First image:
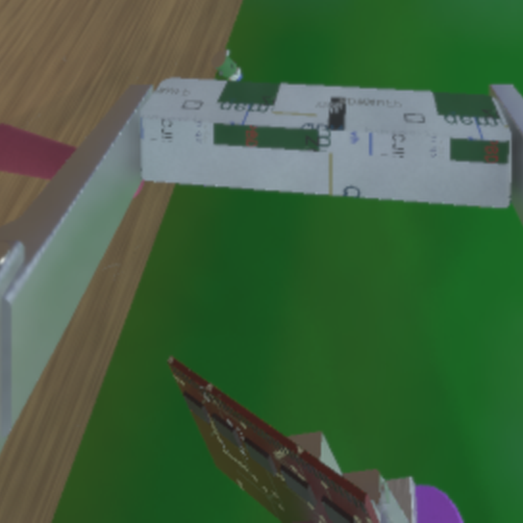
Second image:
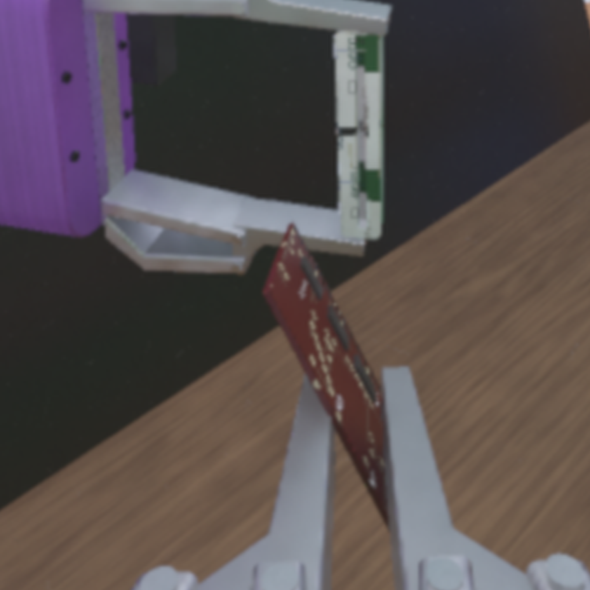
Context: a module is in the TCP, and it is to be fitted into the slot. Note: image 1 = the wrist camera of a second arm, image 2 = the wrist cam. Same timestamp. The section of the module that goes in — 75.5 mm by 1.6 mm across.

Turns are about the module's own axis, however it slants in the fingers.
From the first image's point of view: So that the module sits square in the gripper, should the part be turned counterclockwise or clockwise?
Counterclockwise

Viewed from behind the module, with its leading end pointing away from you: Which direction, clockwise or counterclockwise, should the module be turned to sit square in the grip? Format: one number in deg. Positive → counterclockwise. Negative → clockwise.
-26
